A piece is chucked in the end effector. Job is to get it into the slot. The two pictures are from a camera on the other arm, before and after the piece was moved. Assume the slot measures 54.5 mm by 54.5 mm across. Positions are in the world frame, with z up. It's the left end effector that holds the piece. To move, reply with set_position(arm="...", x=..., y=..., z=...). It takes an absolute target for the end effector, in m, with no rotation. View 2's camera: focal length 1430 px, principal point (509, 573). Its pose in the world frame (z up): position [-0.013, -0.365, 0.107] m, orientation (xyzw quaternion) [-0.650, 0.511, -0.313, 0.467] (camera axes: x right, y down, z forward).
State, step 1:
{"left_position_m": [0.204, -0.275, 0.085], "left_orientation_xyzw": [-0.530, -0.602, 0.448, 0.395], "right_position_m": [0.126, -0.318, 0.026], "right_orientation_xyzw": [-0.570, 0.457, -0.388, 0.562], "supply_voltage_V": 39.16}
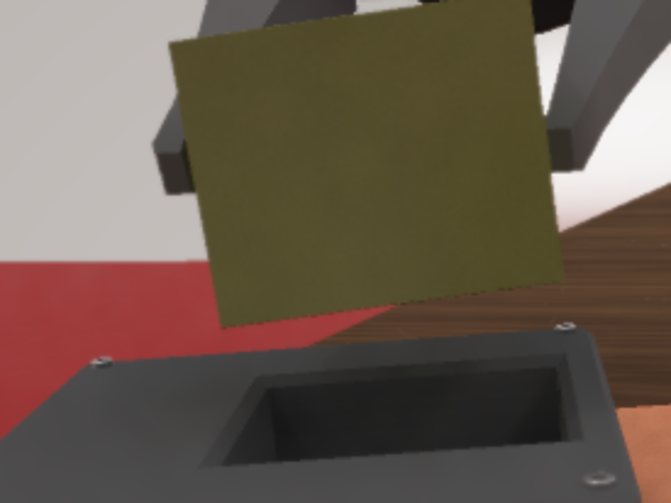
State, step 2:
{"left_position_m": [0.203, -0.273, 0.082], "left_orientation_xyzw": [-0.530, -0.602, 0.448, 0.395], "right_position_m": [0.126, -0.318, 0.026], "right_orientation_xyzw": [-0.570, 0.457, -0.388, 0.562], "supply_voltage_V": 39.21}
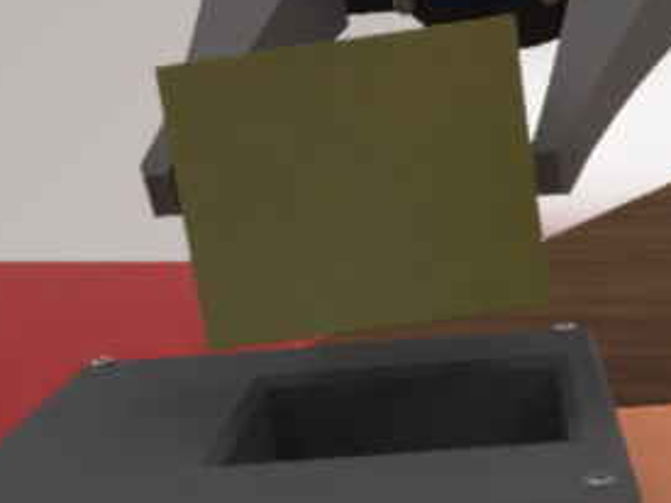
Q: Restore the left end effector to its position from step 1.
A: set_position(arm="left", x=0.204, y=-0.275, z=0.085)
